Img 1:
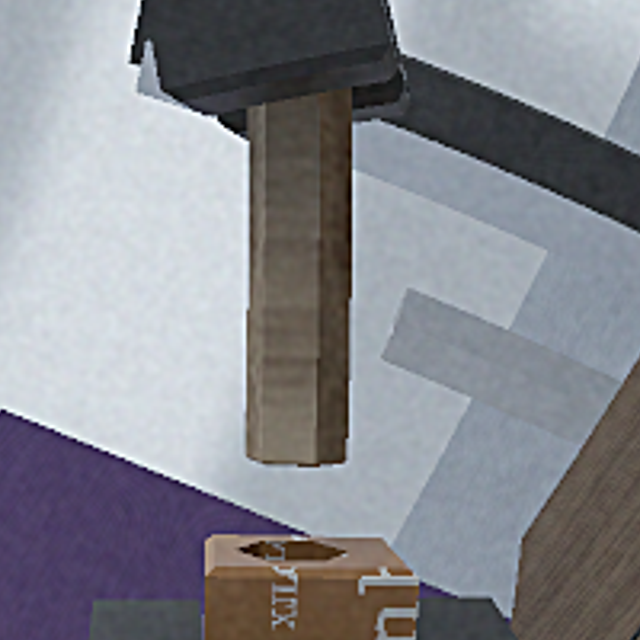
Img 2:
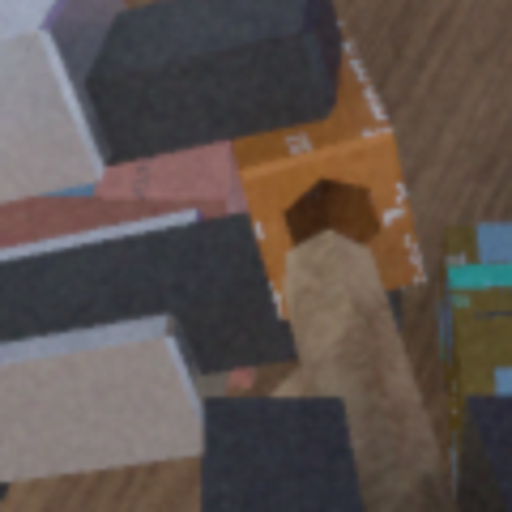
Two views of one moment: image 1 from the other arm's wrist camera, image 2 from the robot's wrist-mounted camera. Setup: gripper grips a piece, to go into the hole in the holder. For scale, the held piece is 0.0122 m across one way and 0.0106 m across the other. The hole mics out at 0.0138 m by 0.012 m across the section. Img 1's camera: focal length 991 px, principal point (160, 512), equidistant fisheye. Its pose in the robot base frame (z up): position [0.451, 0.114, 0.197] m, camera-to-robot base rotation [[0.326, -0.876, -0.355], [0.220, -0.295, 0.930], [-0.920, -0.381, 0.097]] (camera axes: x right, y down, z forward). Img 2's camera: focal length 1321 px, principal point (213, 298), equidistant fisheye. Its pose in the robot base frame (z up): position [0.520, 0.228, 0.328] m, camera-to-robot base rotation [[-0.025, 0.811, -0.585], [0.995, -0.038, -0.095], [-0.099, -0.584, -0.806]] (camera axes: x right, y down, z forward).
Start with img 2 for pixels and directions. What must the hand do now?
Roll the piece 14.5° counterclockwise, as seen from its rear end. Shift the piece 2.6 mm right. Then guide it straight in.
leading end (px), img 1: (295, 461)
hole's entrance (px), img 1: (291, 550)
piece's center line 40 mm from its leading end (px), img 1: (299, 121)
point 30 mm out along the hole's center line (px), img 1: (298, 301)
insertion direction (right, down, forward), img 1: [-0.01, 0.99, 0.17]
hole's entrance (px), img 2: (332, 221)
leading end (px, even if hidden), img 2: (326, 270)
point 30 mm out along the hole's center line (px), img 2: (373, 352)
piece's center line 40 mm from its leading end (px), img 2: (385, 478)
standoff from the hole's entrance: 11.2 mm
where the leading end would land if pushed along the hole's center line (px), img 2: (313, 225)
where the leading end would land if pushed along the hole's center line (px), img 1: (292, 555)
